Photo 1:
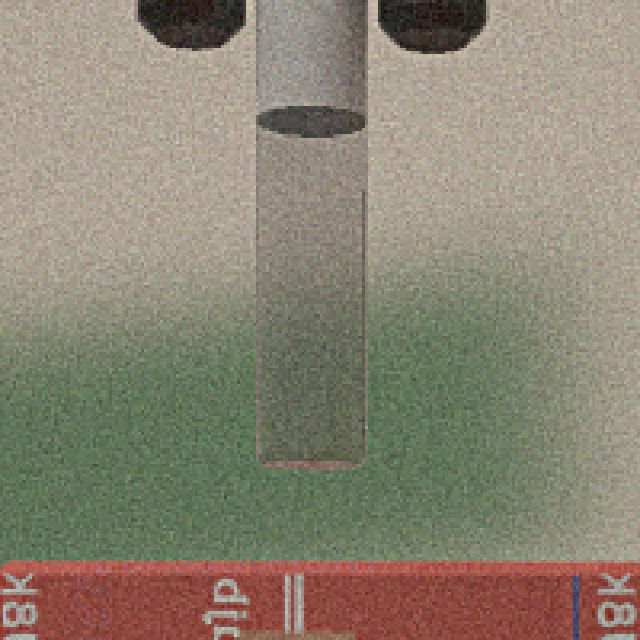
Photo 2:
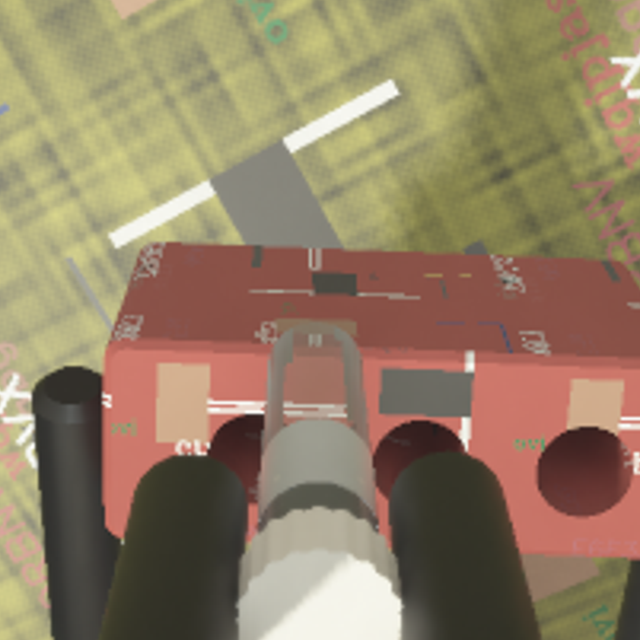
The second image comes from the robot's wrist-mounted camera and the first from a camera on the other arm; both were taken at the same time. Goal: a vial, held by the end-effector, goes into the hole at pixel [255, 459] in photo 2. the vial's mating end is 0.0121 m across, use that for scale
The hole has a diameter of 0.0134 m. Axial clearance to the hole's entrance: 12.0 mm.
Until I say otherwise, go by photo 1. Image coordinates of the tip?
(311, 465)
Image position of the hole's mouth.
(227, 567)
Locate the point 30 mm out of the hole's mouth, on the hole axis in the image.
(226, 266)
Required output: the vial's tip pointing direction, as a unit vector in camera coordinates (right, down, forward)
[0.00, 1.00, 0.03]
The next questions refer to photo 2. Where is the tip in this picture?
(315, 365)
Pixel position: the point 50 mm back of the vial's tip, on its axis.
(317, 515)
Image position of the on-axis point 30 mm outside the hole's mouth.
(248, 546)
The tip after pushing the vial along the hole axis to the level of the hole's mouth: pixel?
(315, 338)
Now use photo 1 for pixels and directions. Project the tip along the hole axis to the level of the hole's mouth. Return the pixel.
(311, 574)
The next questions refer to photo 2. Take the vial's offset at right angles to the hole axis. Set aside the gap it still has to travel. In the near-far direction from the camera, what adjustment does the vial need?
Move it farther from the camera.
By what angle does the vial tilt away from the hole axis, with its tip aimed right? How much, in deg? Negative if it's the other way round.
0
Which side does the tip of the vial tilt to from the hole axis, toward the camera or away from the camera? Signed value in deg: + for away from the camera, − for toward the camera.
0
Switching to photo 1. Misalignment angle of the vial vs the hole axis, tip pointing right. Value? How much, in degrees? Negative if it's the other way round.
0
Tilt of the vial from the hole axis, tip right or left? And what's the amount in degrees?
0°
